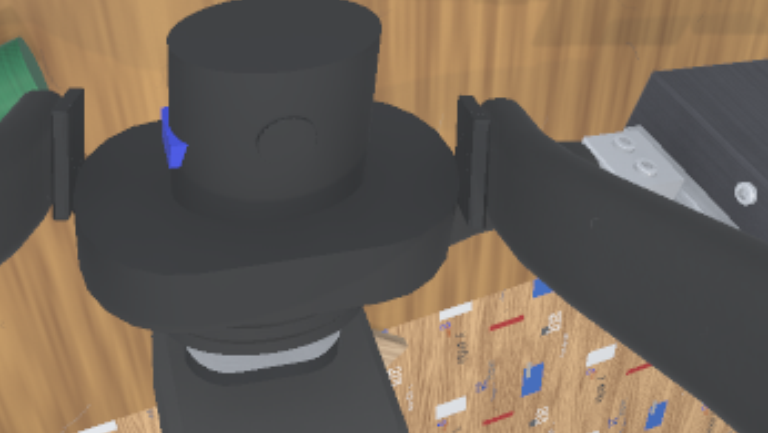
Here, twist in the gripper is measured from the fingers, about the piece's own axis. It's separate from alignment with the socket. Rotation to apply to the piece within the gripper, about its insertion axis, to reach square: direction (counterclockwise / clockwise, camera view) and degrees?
clockwise, 14°
